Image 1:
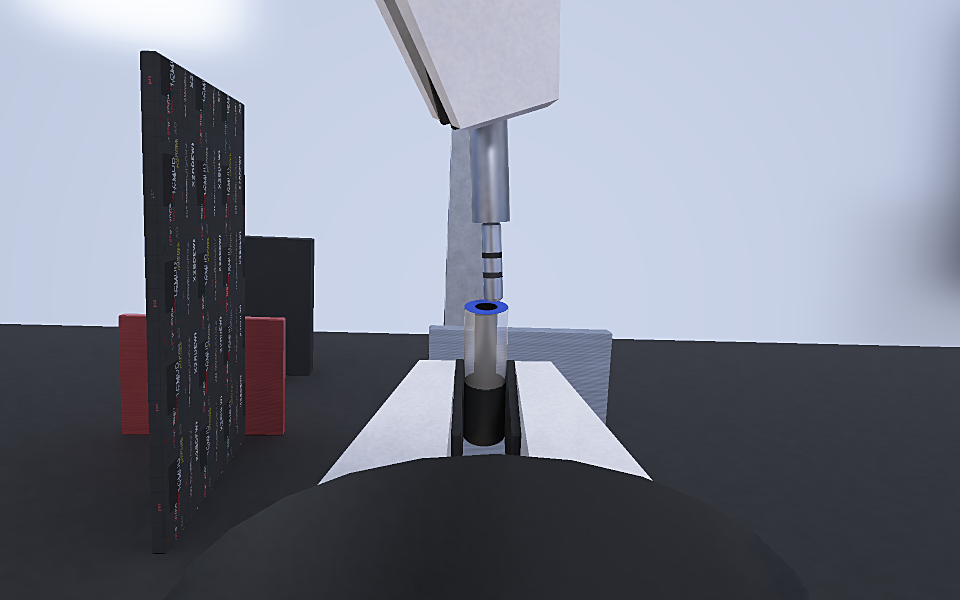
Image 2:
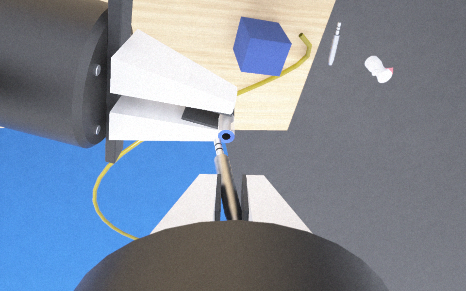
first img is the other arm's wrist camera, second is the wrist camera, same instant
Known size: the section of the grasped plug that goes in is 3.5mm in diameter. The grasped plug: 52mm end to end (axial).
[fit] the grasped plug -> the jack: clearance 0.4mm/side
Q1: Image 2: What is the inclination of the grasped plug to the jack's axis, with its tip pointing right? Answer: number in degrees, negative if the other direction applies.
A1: -10
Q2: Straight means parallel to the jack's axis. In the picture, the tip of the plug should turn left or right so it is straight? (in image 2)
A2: right
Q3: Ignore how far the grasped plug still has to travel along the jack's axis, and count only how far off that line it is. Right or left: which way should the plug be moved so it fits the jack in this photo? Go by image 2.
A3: right
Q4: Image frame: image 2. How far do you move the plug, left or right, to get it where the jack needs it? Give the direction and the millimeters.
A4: 4.3 mm right
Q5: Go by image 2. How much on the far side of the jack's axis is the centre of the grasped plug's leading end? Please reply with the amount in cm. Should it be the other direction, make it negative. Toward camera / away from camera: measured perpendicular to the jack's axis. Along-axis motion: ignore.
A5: 0.03
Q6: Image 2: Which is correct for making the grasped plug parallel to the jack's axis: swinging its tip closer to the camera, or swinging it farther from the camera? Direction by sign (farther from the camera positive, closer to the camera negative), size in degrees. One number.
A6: -1
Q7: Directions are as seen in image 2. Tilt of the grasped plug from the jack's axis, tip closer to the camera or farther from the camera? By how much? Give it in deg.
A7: 1° farther
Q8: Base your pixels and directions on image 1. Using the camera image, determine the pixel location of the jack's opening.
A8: (486, 306)
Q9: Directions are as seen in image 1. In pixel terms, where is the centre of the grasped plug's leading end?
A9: (493, 300)
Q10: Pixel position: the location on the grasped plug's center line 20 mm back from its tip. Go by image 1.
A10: (490, 187)
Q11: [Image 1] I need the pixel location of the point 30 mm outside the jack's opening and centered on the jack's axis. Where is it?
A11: (489, 142)
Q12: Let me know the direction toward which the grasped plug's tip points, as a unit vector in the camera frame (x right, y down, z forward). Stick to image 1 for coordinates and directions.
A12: [0.03, 0.99, 0.16]
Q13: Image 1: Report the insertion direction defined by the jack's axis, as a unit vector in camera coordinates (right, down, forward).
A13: [-0.02, 0.95, 0.32]
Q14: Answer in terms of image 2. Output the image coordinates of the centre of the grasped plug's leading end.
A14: (217, 140)
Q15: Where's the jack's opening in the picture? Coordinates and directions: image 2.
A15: (226, 136)
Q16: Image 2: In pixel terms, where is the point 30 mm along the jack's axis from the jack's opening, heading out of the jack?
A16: (225, 181)
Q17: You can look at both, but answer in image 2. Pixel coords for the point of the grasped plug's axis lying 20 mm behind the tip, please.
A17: (223, 168)
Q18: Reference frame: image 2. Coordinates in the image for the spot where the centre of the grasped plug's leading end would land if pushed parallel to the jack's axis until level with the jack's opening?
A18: (217, 136)
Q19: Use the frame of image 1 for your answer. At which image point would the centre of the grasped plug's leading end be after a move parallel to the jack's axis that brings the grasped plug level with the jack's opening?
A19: (493, 314)
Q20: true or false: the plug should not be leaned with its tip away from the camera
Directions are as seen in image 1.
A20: false
